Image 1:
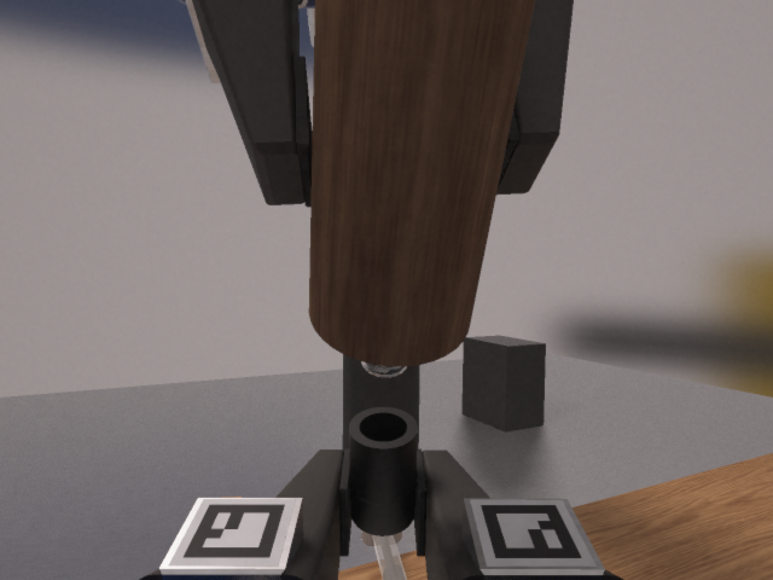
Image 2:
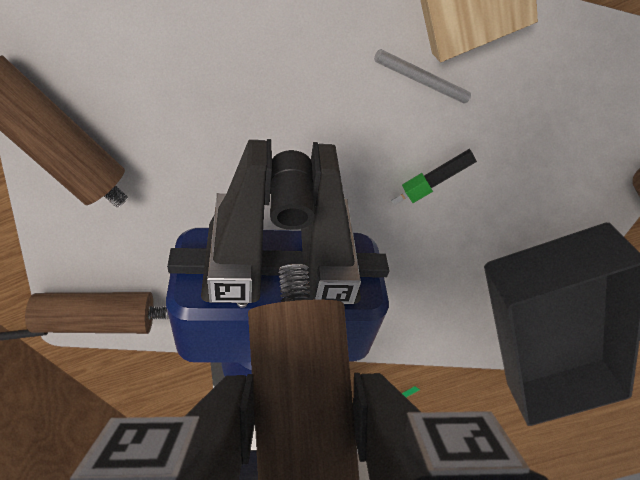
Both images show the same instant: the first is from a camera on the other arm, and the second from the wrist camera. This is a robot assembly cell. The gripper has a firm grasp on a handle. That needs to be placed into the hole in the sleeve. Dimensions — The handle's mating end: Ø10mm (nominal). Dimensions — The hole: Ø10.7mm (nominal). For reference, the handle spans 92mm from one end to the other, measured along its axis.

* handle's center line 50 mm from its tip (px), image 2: (305, 429)
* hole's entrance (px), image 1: (383, 426)
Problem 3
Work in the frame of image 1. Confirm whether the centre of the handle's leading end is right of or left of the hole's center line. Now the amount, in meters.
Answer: right, 0.0002 m
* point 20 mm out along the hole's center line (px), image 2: (293, 268)
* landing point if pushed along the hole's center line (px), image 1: (384, 434)
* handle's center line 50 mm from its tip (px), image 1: (410, 123)
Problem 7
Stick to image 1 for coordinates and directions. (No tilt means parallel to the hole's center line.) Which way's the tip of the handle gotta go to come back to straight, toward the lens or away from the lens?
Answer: Toward
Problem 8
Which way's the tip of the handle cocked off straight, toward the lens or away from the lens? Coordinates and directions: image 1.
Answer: Away
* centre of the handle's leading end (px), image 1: (384, 361)
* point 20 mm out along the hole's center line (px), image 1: (383, 346)
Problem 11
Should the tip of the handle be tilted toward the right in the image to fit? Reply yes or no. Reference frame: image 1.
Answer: yes
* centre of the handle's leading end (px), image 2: (293, 267)
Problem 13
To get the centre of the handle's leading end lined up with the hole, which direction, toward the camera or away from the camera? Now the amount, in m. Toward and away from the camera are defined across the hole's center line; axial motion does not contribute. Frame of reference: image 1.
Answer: away, 0.0028 m
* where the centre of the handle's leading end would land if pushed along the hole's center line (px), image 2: (292, 222)
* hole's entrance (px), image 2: (292, 217)
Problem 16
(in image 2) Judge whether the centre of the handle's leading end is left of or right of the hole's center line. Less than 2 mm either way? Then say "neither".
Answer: neither
